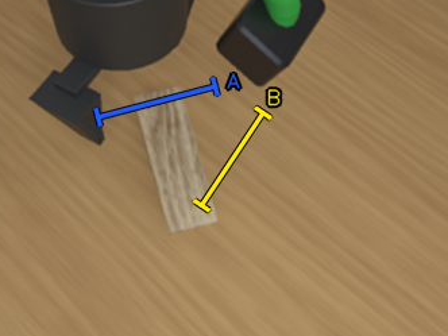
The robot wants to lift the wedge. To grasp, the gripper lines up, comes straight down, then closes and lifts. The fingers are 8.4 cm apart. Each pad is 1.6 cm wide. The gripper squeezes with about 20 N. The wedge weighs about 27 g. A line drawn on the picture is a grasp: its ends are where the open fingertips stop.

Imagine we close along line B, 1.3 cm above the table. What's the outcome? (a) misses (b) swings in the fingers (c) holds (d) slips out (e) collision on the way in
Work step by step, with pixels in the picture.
Open fingertips: (201, 205) and (263, 112)
Way in: clear.
Between the pads: nothing. They close 0.3 cm short of it.
Answer: a
